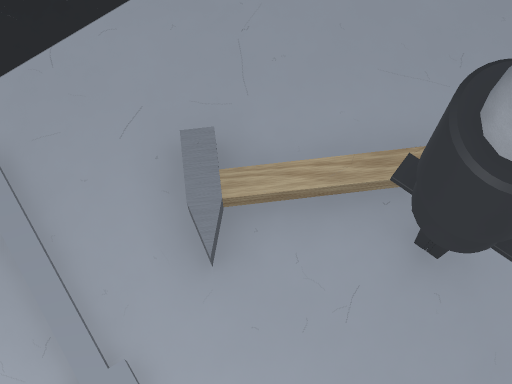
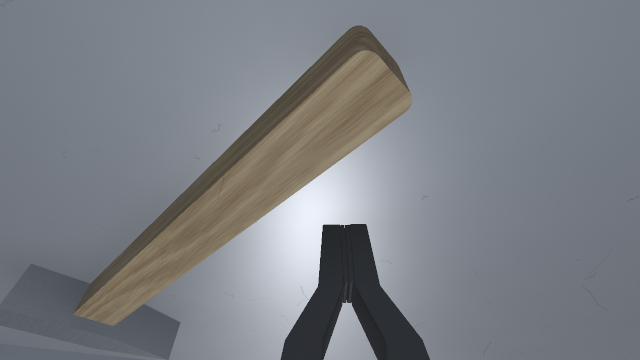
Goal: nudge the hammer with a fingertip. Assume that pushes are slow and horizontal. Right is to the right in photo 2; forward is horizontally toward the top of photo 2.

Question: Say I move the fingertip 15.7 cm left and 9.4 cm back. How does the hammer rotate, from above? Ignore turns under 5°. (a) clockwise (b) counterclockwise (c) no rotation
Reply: a

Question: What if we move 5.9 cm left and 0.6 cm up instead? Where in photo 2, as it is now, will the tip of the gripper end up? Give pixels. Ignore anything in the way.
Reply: [214, 246]
